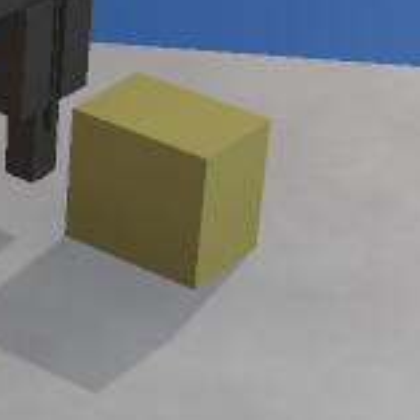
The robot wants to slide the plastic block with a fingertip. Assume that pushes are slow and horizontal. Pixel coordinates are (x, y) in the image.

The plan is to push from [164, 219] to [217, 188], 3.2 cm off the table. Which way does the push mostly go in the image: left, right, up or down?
right

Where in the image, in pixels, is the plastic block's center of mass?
[165, 178]

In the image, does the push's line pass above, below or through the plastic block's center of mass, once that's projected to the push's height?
Below it

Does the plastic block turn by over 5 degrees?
Yes.
